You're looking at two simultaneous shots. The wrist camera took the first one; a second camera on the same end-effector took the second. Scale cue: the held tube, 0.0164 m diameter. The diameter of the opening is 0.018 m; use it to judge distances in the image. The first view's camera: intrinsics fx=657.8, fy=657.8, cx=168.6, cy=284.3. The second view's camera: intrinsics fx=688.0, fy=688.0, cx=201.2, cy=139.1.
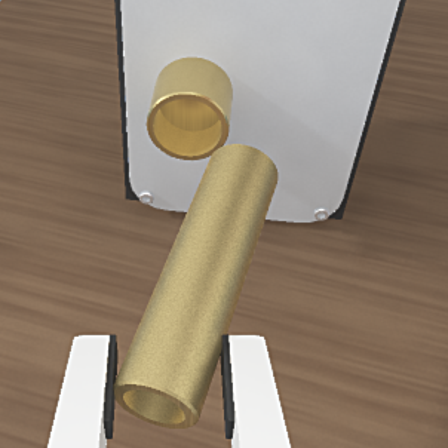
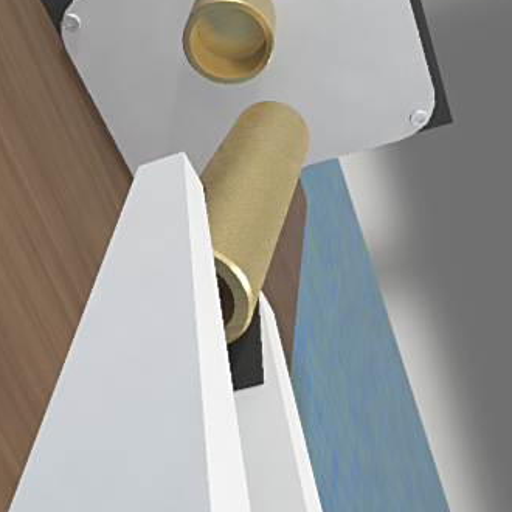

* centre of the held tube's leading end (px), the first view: (243, 172)
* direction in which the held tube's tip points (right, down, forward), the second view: [0.26, -0.35, 0.90]
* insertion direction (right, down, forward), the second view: [0.12, -0.50, 0.86]
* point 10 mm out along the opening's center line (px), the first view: (183, 153)
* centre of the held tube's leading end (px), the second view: (271, 137)
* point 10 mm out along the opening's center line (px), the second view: (224, 61)
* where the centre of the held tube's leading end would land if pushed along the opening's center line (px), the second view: (273, 90)
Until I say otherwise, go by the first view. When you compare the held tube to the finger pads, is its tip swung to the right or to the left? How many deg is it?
19° right
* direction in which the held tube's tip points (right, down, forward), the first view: [0.32, -0.77, 0.55]
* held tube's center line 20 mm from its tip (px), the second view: (252, 174)
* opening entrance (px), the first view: (187, 128)
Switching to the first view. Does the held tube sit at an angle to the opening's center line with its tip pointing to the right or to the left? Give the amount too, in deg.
11° right
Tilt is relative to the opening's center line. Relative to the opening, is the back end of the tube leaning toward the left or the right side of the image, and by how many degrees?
Toward the left side, 11 degrees
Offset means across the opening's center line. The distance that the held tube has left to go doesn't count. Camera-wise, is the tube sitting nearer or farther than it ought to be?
nearer
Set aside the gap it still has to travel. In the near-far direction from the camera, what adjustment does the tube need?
Move it farther from the camera.
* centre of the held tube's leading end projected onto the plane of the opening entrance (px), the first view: (247, 114)
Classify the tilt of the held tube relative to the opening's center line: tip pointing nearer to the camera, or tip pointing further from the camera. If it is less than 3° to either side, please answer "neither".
nearer
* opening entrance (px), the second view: (227, 43)
